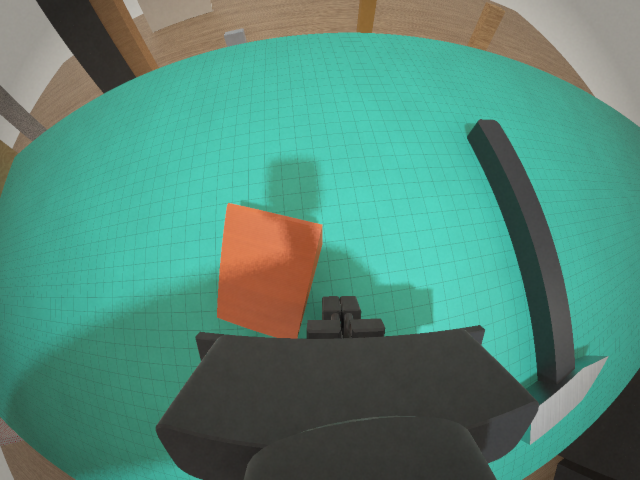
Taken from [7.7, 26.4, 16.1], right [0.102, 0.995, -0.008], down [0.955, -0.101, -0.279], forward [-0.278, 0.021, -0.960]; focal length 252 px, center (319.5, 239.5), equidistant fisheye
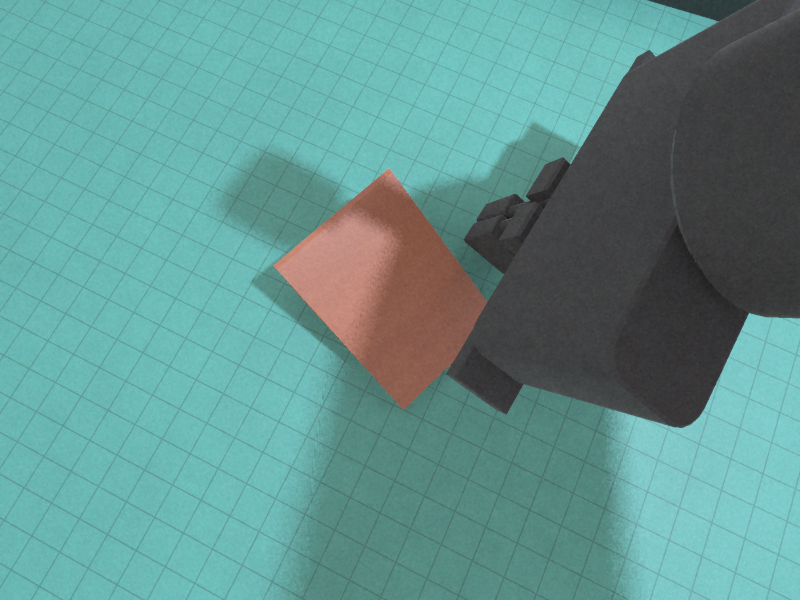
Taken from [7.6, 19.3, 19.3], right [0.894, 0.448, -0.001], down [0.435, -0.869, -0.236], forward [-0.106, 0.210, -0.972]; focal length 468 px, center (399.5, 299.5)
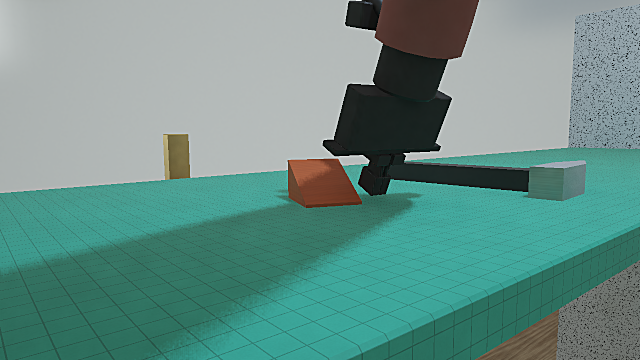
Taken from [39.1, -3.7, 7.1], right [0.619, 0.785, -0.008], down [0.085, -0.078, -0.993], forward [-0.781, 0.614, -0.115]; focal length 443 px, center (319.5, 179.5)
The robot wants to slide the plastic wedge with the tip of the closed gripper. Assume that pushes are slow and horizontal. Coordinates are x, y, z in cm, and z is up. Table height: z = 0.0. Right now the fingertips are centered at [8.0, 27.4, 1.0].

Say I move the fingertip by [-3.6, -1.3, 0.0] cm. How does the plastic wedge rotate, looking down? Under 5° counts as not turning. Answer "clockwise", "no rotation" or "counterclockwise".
counterclockwise
